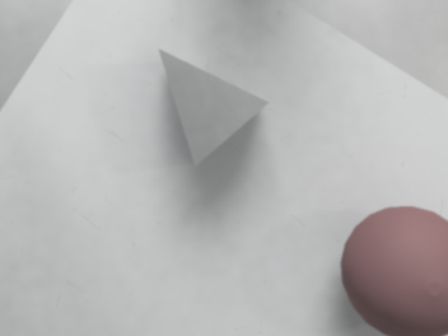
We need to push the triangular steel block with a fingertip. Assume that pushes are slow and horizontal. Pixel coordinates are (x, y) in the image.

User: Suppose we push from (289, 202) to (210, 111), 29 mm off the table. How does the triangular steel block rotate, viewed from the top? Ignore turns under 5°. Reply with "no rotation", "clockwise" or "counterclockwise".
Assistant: no rotation
